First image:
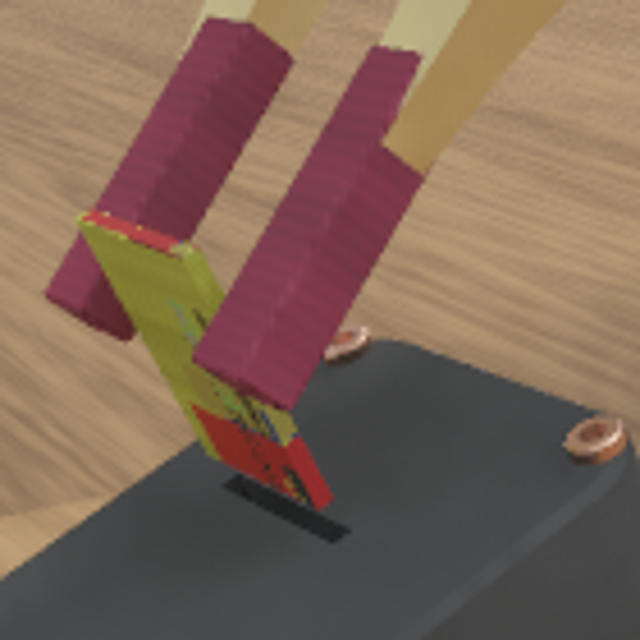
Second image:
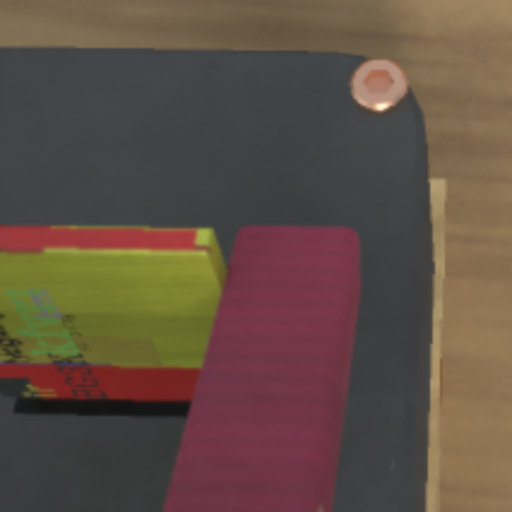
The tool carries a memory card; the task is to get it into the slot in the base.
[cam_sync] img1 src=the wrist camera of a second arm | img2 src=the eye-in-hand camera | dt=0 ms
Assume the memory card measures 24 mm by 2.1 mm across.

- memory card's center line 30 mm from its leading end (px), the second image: [58, 249]
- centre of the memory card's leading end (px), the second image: [134, 388]
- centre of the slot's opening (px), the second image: [143, 402]
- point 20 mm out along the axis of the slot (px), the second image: [97, 329]
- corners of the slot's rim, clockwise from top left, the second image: [19, 385], [272, 390], [269, 419], [12, 413]
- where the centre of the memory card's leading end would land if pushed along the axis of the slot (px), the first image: [283, 507]
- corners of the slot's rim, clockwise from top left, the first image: [220, 486], [238, 473], [352, 530], [333, 544]

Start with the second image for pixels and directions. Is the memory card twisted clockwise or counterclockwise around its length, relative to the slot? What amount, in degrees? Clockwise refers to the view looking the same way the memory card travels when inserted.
0°
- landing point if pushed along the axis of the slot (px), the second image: [143, 402]

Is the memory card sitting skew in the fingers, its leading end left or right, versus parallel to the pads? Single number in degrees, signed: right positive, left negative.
0

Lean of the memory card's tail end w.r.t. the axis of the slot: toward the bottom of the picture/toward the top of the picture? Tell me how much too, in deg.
up, 2°

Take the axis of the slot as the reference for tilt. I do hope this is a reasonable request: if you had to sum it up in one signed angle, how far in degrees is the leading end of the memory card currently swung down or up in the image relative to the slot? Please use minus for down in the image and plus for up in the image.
-2°
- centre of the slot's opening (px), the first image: [283, 507]
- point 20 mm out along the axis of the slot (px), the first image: [208, 356]
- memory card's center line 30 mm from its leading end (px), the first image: [142, 247]
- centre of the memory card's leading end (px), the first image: [268, 476]
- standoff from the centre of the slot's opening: 4 mm

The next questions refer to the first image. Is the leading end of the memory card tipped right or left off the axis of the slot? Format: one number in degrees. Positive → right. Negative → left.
2
